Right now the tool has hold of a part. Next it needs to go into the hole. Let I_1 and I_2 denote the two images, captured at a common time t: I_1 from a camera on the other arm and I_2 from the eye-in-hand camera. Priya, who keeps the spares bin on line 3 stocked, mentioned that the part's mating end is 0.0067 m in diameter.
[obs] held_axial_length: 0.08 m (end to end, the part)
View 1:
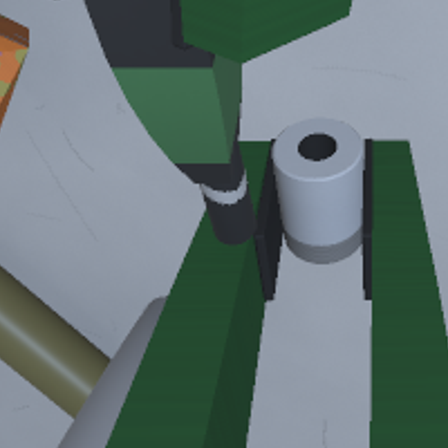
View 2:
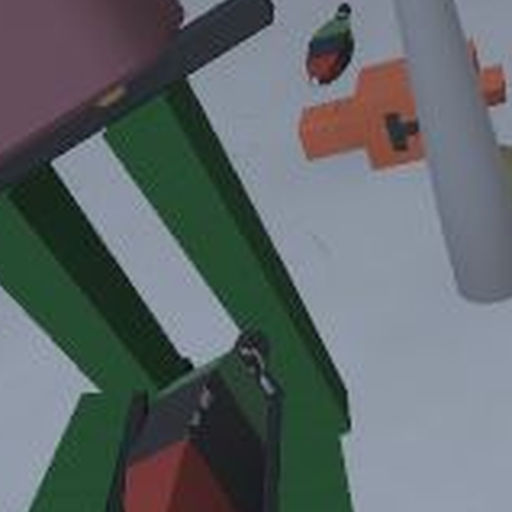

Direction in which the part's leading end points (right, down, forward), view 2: [0.08, -0.32, 0.94]
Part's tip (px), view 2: [253, 346]
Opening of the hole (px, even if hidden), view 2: [257, 451]
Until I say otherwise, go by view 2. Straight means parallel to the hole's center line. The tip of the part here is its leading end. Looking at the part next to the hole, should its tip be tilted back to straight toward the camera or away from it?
Its tip should be tilted back toward the camera.
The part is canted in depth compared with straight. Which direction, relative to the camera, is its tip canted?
Away from the camera
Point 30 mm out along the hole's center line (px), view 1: [304, 6]
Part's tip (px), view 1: [235, 227]
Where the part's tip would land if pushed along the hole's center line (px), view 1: [237, 235]
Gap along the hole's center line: 2 mm
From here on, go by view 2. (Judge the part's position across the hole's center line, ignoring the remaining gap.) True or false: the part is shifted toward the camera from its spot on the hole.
True
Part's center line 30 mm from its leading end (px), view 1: [200, 95]
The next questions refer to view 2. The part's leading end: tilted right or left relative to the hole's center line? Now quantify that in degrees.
Right, 4 degrees
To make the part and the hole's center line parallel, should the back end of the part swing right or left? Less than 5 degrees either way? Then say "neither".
neither
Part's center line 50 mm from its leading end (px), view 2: [209, 454]
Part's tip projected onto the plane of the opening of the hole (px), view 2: [253, 342]
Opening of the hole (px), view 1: [317, 146]
